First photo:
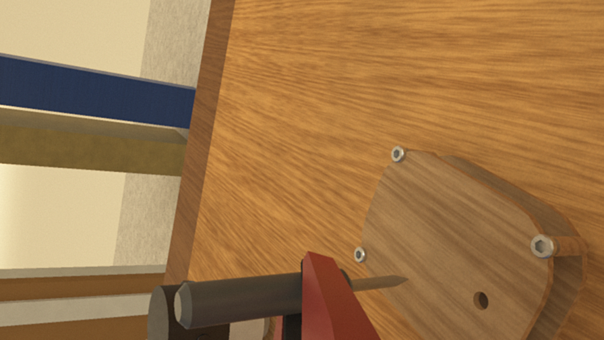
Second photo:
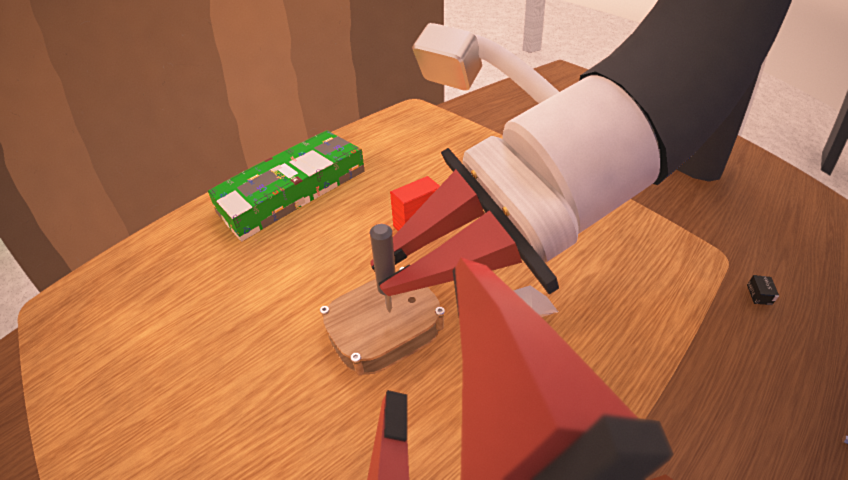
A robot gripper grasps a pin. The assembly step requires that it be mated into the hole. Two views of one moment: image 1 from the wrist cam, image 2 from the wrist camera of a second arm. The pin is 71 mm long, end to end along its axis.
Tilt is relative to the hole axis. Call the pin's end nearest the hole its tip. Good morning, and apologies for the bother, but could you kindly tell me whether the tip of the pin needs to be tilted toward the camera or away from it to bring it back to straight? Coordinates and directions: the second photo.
Toward
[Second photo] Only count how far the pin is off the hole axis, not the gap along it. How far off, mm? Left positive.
14.3 mm
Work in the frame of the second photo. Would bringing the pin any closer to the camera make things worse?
Yes
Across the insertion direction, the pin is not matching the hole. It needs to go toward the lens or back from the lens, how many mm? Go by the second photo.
Back from the lens, 14.7 mm.
